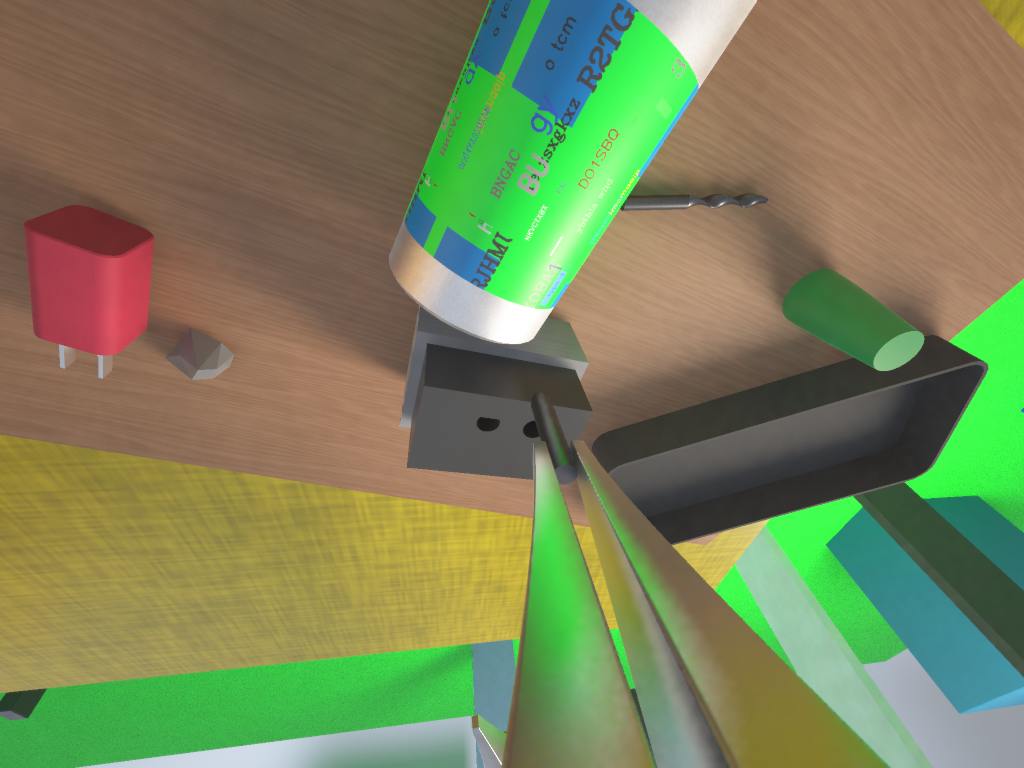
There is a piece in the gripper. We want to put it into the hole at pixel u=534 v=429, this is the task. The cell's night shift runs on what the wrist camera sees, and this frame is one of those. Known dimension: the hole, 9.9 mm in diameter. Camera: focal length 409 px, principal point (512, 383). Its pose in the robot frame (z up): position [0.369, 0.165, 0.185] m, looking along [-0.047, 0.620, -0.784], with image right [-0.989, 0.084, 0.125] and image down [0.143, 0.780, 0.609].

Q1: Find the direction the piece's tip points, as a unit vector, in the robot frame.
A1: [0.01, 0.10, -0.99]
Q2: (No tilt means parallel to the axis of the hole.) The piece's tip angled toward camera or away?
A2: away
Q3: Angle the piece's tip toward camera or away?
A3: toward
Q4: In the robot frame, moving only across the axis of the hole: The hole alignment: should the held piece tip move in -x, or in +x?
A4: +x
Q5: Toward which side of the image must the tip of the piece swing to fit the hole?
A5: Right
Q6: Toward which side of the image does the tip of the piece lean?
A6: Left
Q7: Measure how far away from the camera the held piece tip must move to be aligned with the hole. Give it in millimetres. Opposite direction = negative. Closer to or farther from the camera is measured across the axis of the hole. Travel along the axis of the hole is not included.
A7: 18
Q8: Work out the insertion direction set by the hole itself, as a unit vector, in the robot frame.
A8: [0.00, 0.00, -1.00]
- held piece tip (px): (539, 397)
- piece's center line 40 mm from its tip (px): (564, 472)
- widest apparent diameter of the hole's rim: 24 px
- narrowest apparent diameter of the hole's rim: 17 px
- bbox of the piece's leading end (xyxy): [532, 391, 545, 402]
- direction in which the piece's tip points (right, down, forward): [-0.13, -0.53, 0.84]
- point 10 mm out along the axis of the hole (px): (539, 447)
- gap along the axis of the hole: 2 mm
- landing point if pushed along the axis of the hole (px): (537, 393)
